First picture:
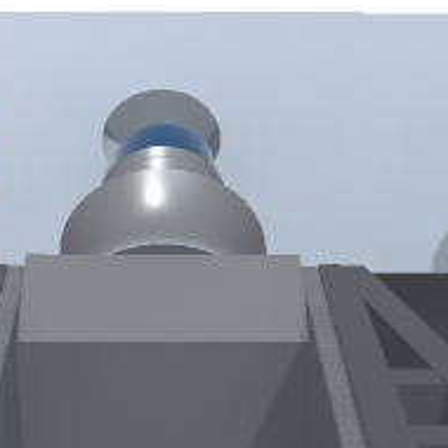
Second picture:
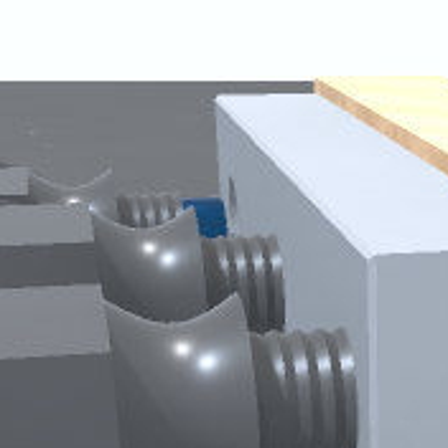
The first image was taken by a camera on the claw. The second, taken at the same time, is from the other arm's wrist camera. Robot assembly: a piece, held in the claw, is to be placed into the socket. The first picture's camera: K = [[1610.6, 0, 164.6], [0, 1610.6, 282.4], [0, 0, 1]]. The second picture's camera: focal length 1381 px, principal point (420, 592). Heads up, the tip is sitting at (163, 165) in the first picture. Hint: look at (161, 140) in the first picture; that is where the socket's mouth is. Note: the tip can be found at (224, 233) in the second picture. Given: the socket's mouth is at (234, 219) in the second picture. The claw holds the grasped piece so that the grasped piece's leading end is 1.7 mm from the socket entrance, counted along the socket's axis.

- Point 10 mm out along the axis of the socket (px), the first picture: (161, 190)
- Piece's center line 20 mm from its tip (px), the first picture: (162, 273)
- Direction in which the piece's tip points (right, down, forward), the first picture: [0.00, -0.61, 0.79]
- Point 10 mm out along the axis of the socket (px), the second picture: (171, 221)
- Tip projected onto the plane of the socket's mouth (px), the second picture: (234, 233)
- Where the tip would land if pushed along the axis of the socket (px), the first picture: (163, 157)

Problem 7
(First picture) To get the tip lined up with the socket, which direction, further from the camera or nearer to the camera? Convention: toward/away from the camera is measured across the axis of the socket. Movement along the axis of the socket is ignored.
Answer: Nearer

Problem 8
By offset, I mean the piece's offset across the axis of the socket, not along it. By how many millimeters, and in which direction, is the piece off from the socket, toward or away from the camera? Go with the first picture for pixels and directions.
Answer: 2.2 mm away from the camera

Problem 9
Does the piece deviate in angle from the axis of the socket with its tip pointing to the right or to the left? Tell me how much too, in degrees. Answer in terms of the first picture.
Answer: 0°

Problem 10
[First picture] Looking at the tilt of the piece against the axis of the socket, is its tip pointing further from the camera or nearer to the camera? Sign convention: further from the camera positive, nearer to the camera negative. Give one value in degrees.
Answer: 0

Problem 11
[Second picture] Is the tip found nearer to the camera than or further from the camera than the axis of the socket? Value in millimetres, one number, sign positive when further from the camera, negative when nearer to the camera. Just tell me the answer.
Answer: 0.2
